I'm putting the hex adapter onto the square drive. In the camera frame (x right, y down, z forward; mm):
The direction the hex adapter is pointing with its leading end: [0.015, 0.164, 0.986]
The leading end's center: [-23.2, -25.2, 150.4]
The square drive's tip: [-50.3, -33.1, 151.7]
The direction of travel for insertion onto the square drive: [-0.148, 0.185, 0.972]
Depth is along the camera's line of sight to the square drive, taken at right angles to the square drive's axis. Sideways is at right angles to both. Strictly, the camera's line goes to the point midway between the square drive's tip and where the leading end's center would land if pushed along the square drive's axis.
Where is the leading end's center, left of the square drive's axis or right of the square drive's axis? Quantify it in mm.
23.9 mm right

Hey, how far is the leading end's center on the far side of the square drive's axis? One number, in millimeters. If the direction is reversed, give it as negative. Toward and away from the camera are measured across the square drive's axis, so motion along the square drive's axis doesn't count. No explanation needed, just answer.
-14.6

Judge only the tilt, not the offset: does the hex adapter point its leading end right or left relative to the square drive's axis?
right
